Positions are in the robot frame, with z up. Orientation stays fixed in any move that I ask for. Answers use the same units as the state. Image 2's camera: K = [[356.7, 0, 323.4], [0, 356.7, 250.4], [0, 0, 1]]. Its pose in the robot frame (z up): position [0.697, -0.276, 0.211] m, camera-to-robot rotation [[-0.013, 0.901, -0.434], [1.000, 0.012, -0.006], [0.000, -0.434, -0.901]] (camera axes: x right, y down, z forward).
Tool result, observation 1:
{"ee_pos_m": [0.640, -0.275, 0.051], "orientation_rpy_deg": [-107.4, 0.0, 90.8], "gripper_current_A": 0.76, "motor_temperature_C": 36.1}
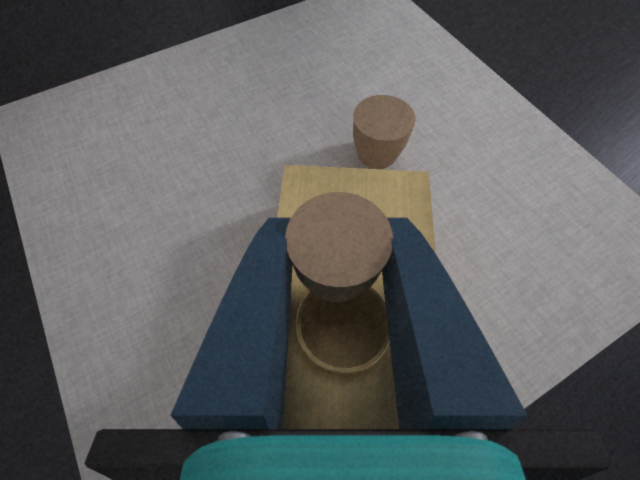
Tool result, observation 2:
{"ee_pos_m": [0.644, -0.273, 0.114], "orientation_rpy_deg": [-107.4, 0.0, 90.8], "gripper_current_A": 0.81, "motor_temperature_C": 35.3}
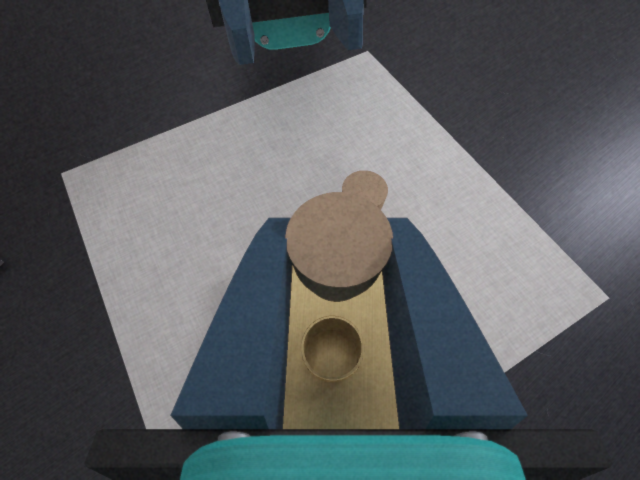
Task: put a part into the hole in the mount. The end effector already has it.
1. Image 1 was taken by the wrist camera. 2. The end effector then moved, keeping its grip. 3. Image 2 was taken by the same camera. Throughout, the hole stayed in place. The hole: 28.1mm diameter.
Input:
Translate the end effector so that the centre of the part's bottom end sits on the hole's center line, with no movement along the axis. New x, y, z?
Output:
[0.656, -0.273, 0.114]

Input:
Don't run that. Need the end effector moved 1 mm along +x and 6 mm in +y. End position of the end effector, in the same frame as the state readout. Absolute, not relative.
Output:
[0.645, -0.267, 0.114]

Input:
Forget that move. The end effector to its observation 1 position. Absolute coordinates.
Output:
[0.640, -0.275, 0.051]
